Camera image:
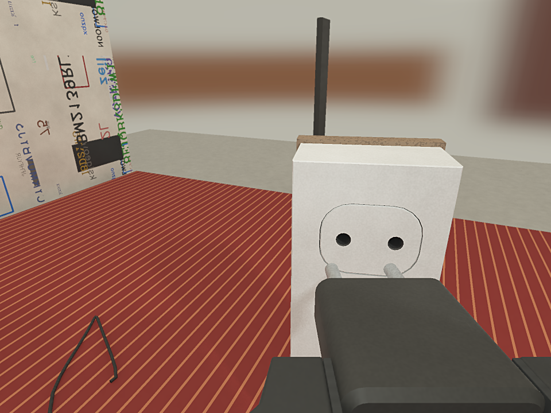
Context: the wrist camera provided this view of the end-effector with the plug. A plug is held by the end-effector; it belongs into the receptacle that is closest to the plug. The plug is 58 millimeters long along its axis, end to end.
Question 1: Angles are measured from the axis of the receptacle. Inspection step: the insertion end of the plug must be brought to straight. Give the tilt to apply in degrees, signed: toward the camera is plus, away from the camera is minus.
3°
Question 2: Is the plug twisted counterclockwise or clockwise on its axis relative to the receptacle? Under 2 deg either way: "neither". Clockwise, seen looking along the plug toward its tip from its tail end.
neither
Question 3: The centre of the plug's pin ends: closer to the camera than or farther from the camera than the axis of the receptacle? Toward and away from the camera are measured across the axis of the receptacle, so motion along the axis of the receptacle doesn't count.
closer
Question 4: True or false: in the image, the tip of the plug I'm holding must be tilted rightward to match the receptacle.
True
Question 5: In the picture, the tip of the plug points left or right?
left
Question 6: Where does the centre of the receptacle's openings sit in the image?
(369, 241)
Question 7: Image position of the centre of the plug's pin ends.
(360, 268)
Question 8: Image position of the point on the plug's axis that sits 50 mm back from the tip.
(423, 393)
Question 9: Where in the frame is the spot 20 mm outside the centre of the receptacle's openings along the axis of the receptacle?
(373, 271)
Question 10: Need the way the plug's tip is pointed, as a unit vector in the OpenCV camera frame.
[0.00, -0.30, 0.95]
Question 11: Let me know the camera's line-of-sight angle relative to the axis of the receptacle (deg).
28 deg
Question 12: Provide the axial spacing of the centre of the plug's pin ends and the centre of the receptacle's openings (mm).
19.4 mm
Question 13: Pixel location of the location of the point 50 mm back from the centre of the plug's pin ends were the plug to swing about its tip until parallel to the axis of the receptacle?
(373, 408)
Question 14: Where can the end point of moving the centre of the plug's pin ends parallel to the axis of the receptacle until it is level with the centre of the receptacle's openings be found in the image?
(357, 240)
